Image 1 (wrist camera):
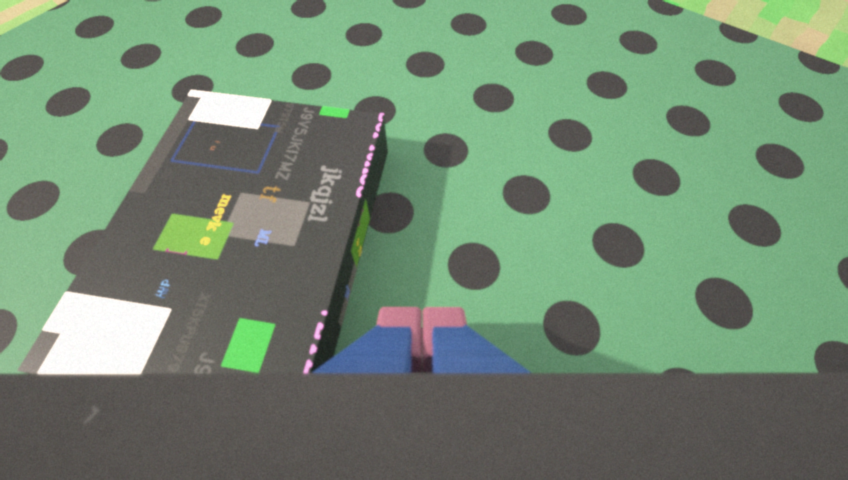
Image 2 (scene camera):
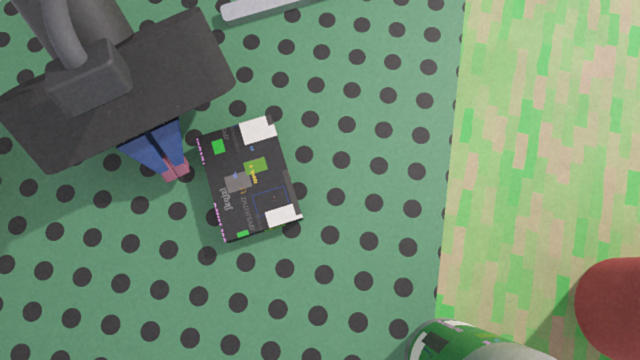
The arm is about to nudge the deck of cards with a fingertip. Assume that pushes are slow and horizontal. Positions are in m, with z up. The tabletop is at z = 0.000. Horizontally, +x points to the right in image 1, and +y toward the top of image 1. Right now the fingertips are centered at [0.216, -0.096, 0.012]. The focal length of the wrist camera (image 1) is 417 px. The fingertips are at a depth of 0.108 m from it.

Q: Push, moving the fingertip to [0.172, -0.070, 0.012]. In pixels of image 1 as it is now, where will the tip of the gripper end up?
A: [272, 250]

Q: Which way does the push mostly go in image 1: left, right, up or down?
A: left

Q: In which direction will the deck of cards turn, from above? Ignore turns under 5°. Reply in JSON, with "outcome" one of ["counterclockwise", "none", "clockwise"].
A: {"outcome": "none"}

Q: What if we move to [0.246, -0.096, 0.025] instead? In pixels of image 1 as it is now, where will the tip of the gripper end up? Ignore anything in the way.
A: [553, 325]

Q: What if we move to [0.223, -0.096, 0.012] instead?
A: [450, 341]

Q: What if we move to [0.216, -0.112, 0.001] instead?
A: [421, 410]
